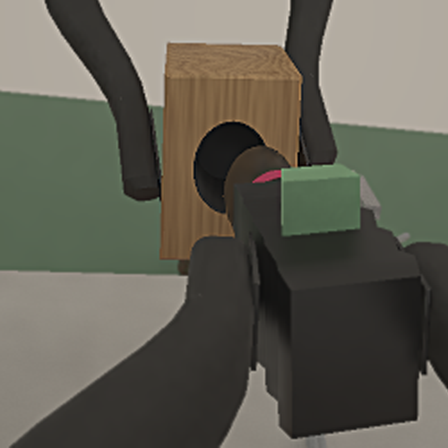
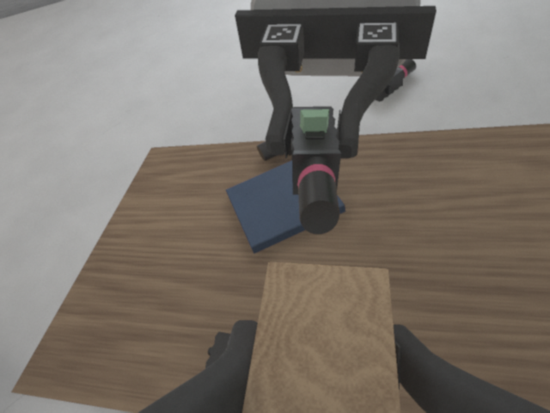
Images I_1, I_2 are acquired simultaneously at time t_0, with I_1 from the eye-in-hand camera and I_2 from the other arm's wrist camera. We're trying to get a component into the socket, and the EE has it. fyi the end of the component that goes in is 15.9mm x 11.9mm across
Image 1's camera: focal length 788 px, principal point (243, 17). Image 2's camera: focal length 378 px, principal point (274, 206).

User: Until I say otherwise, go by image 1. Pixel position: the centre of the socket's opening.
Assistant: (231, 168)
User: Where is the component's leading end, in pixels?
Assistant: (258, 191)
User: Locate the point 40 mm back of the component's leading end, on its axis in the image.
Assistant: (335, 321)
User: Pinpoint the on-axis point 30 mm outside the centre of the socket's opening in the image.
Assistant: (243, 233)
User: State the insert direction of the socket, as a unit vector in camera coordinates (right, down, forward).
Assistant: [-0.08, -0.15, 0.99]
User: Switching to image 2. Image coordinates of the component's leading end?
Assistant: (319, 218)
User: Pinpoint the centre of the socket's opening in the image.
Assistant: (324, 304)
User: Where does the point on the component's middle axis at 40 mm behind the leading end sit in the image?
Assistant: (312, 136)
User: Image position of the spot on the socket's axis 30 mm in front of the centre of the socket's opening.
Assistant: (328, 217)
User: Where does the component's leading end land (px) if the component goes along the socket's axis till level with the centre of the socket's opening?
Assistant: (314, 293)
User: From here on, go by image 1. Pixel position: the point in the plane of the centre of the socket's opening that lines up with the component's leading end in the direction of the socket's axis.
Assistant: (246, 143)
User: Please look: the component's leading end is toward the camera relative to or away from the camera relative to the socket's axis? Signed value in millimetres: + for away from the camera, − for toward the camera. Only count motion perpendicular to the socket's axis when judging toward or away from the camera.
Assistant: -4.2
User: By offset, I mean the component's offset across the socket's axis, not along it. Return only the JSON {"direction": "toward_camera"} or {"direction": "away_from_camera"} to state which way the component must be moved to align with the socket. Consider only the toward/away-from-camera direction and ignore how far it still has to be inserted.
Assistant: {"direction": "away_from_camera"}
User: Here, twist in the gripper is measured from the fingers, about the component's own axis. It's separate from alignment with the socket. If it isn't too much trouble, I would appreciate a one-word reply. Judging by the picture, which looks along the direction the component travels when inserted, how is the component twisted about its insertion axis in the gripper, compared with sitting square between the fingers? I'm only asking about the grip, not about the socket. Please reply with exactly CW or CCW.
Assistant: CCW
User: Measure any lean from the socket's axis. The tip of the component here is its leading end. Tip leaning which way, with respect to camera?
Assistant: Toward the camera.
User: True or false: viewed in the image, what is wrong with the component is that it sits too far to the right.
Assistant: True
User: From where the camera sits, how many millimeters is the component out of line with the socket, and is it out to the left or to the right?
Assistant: 3.8 mm, to the right
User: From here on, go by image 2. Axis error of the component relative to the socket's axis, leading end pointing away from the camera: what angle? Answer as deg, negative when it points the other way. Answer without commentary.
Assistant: -0.1
